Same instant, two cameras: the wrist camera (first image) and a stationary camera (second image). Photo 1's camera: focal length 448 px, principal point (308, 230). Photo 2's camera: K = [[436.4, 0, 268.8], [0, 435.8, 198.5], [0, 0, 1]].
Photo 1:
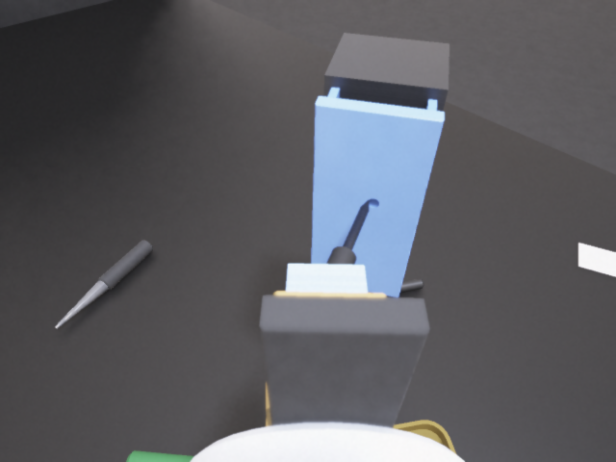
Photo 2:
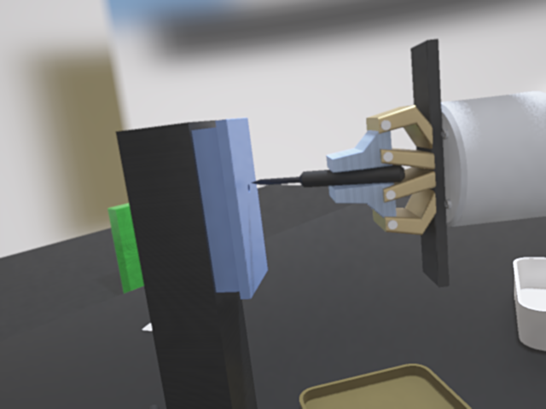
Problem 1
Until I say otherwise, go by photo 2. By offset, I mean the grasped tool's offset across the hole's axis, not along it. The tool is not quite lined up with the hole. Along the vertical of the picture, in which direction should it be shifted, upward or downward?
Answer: Downward
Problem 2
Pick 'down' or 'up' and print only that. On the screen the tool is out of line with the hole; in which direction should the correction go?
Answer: down
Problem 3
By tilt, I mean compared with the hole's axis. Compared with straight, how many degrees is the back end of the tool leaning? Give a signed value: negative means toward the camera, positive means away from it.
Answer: -8°
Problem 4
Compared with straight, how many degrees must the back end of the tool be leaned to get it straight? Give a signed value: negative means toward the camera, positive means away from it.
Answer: +8°
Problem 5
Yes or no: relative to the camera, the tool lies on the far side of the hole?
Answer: No
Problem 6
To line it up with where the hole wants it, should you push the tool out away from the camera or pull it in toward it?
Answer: Push out
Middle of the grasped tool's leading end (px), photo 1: (368, 200)
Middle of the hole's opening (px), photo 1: (373, 203)
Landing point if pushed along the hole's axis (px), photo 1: (369, 196)
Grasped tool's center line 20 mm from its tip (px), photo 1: (353, 235)
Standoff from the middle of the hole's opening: 0.24 cm
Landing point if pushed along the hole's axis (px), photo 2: (247, 183)
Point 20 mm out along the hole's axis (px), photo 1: (366, 239)
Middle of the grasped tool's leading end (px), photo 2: (251, 182)
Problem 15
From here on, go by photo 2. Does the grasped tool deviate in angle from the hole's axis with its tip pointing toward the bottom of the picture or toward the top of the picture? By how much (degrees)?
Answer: 2 degrees up
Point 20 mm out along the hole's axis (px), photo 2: (283, 185)
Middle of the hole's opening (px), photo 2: (248, 188)
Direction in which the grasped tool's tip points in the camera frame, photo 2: [-0.94, 0.05, 0.35]
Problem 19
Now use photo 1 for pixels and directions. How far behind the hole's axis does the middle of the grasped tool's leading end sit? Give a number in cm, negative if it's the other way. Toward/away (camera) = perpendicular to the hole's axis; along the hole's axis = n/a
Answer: -0.31
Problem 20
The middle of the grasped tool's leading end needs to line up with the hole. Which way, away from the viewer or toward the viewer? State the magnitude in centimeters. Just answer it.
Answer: 0.31 cm away
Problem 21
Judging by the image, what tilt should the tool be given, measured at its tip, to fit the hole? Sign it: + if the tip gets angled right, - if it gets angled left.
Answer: -8°
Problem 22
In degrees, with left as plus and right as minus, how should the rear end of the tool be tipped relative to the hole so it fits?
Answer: -8°
